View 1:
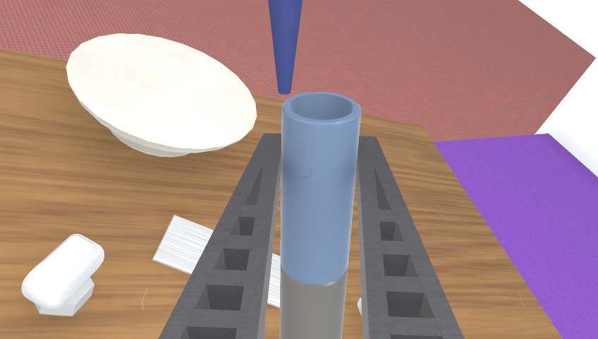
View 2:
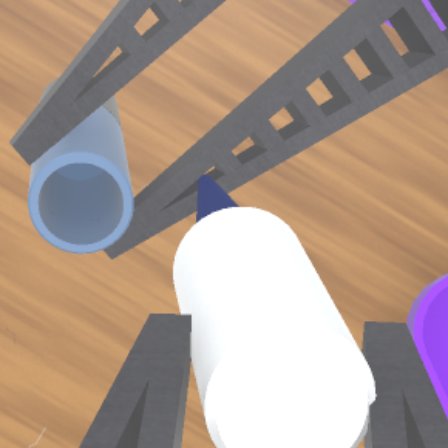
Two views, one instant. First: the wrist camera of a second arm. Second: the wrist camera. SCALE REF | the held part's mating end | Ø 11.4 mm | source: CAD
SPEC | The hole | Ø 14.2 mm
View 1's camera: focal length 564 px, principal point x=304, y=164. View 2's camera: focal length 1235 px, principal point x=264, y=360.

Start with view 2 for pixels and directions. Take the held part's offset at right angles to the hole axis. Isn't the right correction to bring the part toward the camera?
No

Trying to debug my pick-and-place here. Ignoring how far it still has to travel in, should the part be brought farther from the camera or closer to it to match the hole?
Farther

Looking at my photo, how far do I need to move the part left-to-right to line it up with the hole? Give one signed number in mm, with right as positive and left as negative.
-20 mm

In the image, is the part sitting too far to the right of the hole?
Yes

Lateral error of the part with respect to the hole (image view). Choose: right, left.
Right
